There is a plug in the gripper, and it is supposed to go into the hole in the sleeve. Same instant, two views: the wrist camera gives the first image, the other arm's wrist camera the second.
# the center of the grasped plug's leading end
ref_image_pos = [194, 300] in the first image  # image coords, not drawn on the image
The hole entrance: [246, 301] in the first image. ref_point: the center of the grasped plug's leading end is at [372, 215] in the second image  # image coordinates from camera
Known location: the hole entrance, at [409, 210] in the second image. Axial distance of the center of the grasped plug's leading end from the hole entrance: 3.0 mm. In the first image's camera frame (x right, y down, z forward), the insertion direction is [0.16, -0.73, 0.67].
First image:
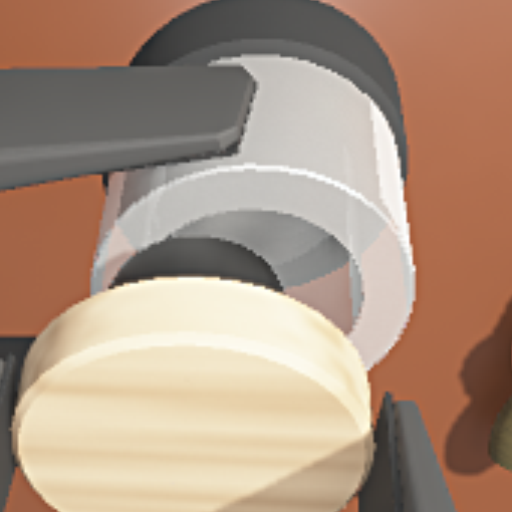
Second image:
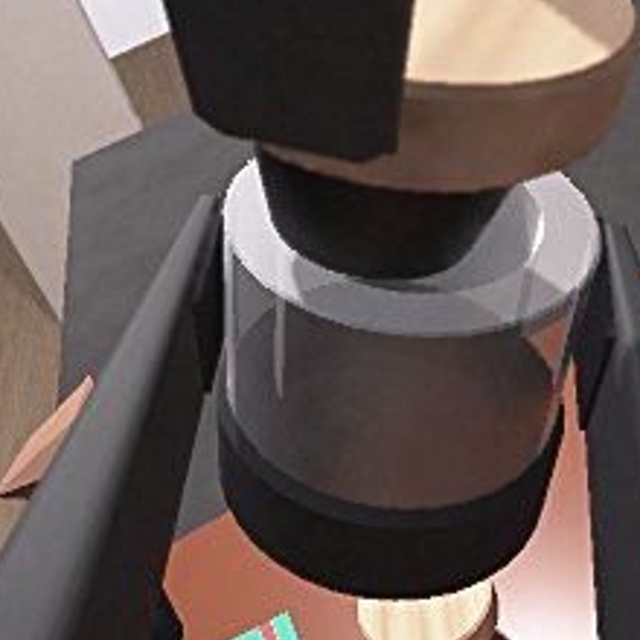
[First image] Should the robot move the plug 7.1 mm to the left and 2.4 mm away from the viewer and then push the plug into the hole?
No. That move goes the wrong way. Tilt the plug's tail end 4° toward the viewer, pivoting on its leading end. Shift the plug 7.1 mm to the right and 2.4 mm away from the viewer. Then guide it straight in.
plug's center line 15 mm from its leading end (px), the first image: [190, 383]
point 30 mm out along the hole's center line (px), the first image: [242, 465]
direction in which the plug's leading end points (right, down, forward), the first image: [0.14, -0.77, 0.62]
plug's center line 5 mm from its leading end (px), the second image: [379, 178]
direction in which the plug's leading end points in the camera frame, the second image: [-0.07, 0.77, 0.63]
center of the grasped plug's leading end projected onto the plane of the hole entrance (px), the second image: [370, 237]
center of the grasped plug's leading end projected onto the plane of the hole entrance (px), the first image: [196, 286]
